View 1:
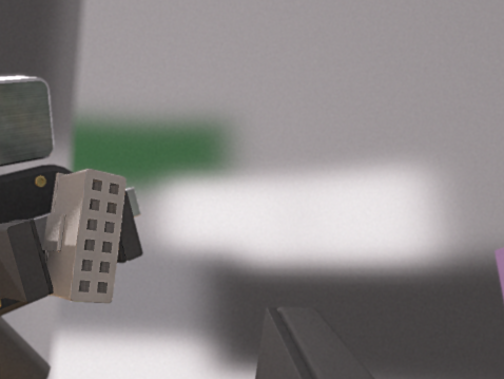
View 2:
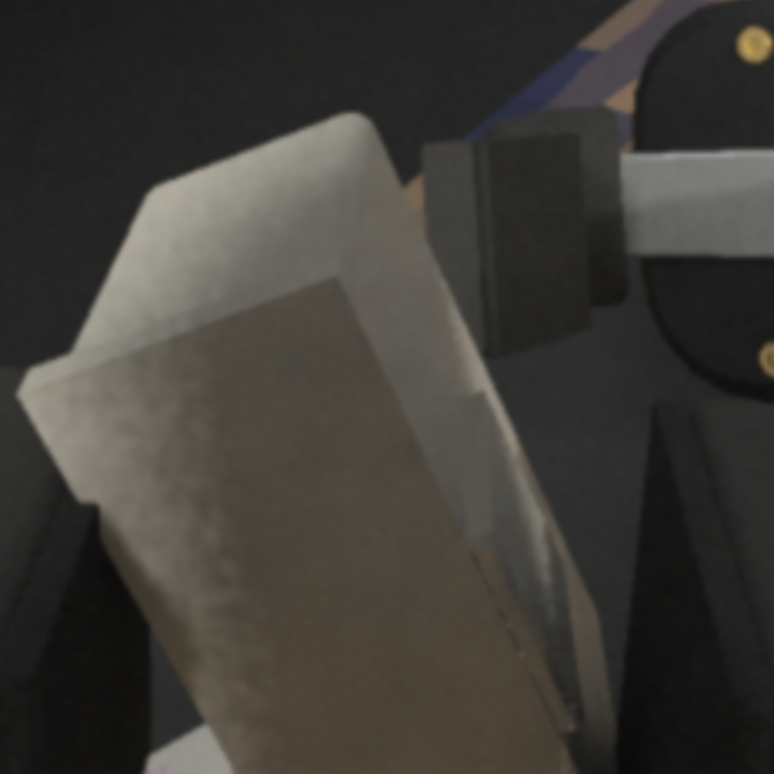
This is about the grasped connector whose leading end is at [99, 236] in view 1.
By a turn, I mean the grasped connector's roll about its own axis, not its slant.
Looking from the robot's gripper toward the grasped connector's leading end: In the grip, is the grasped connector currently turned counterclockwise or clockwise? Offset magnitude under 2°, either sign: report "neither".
counterclockwise
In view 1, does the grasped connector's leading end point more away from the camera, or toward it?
toward
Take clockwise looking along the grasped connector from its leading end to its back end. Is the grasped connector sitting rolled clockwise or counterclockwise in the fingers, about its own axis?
clockwise
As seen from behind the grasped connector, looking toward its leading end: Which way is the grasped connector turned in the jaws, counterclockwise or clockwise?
counterclockwise
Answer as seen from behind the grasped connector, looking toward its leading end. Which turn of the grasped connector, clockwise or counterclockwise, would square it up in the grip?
clockwise
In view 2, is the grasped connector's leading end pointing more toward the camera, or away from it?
away
